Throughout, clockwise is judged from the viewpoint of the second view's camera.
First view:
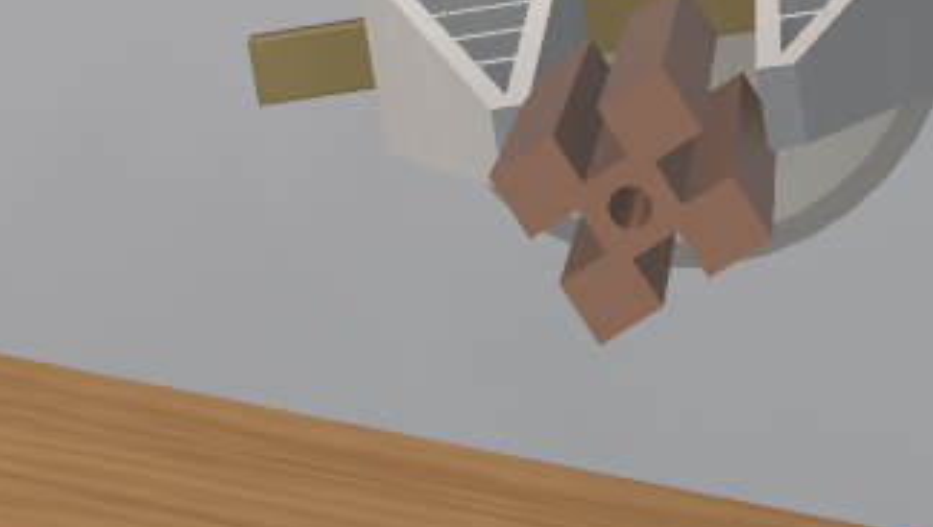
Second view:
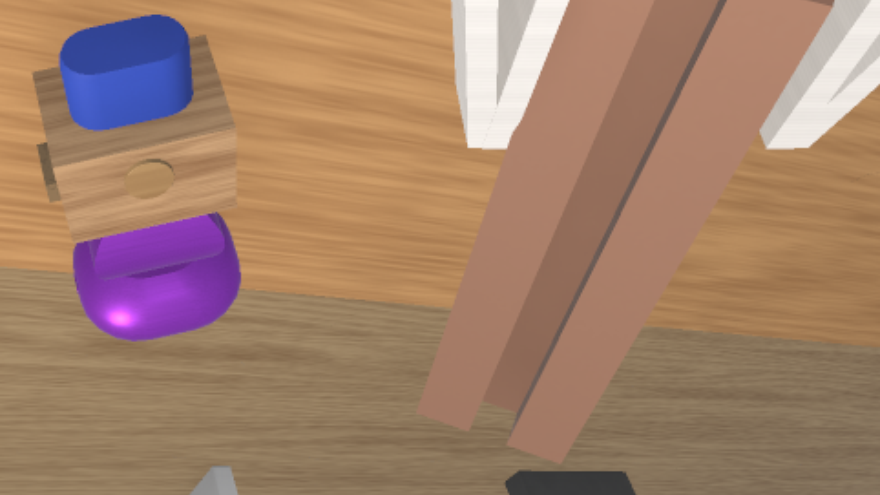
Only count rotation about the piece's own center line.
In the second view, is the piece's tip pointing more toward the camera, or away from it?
Away
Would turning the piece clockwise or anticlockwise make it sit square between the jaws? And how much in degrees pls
Anticlockwise, 23.9°
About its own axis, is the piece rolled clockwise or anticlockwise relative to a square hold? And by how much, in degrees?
Clockwise, 23.9°
